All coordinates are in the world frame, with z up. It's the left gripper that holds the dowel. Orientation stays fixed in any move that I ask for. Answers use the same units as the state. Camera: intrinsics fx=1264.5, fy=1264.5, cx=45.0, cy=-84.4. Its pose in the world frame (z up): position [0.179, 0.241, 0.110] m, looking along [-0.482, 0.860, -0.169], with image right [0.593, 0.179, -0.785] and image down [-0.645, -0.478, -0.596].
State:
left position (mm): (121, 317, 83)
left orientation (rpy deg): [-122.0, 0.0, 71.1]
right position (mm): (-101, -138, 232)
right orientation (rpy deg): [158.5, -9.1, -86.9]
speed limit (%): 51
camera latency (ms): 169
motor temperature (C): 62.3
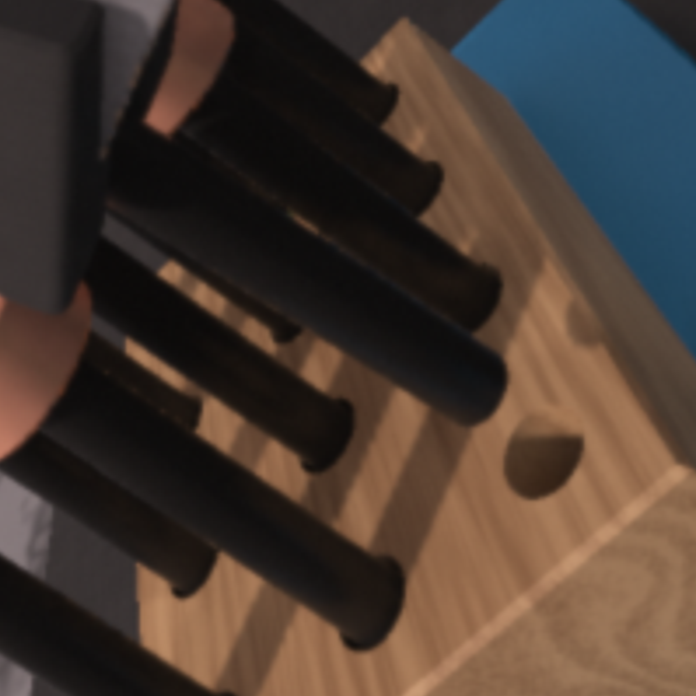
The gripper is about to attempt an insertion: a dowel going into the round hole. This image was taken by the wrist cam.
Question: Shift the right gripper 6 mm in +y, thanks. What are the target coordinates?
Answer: (-101, -132, 232)

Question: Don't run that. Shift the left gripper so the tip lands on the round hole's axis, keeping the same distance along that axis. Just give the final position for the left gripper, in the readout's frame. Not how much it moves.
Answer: (121, 316, 83)
